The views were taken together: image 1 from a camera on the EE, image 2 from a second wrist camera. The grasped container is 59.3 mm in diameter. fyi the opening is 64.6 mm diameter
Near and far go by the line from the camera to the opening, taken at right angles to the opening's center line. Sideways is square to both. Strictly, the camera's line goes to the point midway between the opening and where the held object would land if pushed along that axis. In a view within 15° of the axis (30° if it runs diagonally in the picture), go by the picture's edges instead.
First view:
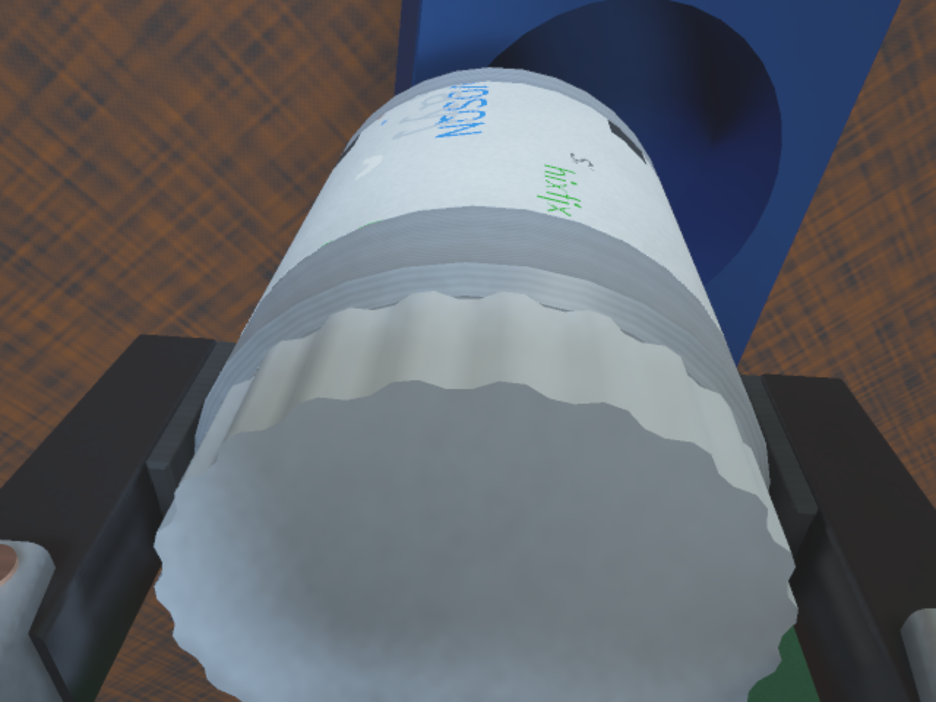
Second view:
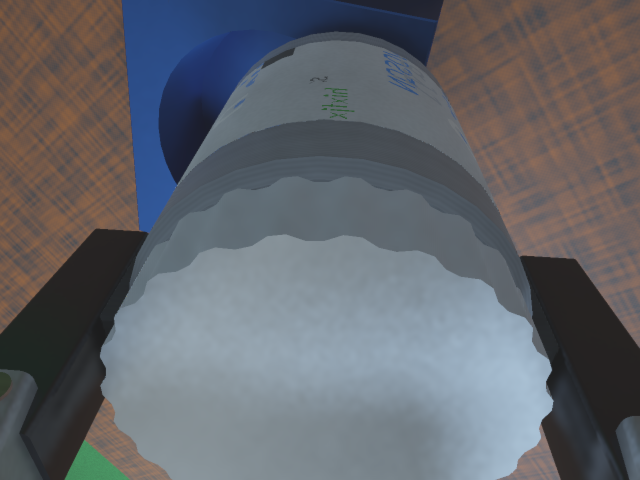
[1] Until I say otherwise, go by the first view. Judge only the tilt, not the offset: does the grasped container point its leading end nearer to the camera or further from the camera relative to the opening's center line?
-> Further
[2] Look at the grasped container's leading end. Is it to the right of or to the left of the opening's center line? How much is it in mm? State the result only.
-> 22.3 mm left
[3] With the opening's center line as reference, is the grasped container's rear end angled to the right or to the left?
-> Left
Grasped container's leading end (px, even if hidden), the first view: (492, 238)
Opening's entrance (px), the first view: (608, 189)
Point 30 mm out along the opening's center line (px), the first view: (665, 272)
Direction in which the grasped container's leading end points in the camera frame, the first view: [0.06, -0.57, 0.82]
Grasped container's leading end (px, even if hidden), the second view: (337, 152)
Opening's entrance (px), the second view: (263, 152)
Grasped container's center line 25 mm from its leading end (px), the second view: (334, 202)
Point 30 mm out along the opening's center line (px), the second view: (220, 201)
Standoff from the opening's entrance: 6.6 mm
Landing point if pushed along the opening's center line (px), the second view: (342, 142)
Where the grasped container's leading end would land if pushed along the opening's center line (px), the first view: (486, 221)
